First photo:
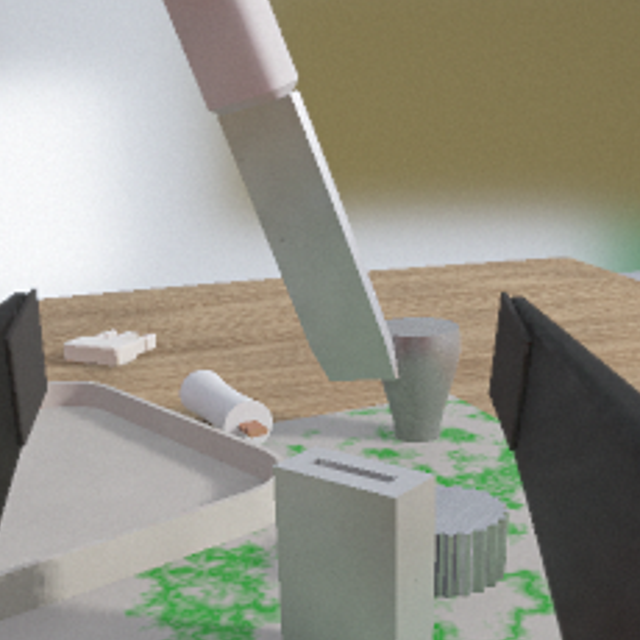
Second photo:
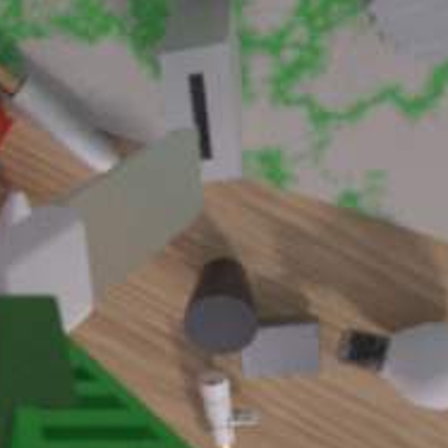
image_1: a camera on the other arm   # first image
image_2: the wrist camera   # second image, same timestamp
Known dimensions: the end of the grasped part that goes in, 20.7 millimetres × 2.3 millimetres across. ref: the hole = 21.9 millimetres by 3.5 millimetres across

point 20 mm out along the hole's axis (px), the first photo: [350, 383]
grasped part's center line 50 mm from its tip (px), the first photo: [278, 159]
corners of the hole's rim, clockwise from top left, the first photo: [309, 462], [319, 458], [398, 477], [388, 483]
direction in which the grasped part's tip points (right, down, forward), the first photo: [0.37, 0.87, 0.33]
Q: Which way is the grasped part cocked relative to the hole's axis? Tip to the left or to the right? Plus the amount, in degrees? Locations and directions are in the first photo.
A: right, 18 degrees
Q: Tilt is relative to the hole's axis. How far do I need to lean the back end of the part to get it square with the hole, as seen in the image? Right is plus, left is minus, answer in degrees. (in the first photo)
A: 18°
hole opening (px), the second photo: [200, 117]
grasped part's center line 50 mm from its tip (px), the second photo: [98, 237]
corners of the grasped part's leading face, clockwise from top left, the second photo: [192, 125], [197, 125], [203, 205], [198, 205]
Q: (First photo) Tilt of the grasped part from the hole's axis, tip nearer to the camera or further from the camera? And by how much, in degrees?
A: further, 7 degrees
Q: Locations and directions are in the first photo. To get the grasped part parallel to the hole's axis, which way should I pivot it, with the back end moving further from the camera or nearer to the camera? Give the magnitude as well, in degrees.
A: further, 7 degrees
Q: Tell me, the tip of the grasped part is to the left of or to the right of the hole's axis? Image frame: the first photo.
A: right
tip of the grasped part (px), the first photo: [363, 379]
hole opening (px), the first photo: [352, 470]
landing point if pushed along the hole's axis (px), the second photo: [202, 130]
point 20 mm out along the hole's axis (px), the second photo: [195, 150]
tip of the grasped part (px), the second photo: [198, 166]
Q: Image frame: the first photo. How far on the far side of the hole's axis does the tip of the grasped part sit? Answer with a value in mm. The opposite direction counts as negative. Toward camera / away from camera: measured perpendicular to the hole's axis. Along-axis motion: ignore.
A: -2
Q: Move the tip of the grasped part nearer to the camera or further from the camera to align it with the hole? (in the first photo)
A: further
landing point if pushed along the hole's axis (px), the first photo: [365, 472]
